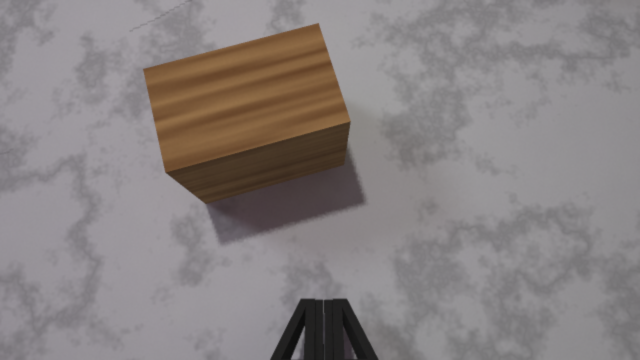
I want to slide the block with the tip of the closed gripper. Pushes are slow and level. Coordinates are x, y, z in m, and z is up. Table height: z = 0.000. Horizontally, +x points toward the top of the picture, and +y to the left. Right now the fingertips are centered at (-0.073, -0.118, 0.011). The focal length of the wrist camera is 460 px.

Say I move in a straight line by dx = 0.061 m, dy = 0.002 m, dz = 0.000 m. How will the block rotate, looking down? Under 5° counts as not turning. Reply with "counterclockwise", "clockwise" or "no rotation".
counterclockwise

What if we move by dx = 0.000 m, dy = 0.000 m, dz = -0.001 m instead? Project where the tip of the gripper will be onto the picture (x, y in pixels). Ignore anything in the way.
(323, 305)

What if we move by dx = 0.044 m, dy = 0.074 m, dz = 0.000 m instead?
(100, 167)
